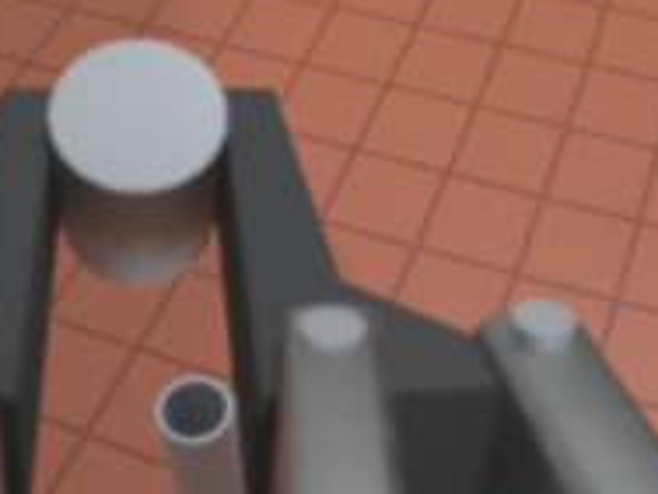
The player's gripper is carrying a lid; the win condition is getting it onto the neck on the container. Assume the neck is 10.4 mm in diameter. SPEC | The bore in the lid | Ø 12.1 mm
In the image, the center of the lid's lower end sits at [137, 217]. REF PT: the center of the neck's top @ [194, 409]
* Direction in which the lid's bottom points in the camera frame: [0.00, 0.57, 0.82]
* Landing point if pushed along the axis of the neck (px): [181, 409]
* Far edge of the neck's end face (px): [186, 376]

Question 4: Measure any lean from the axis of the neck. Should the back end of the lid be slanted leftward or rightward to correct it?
It should be slanted leftward.

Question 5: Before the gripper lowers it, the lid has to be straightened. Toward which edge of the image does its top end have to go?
Left
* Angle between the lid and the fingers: 58°
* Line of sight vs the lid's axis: 27°
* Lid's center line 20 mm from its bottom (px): [137, 119]

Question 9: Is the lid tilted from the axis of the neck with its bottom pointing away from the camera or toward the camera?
Away

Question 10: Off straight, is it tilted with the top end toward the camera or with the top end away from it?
Top toward
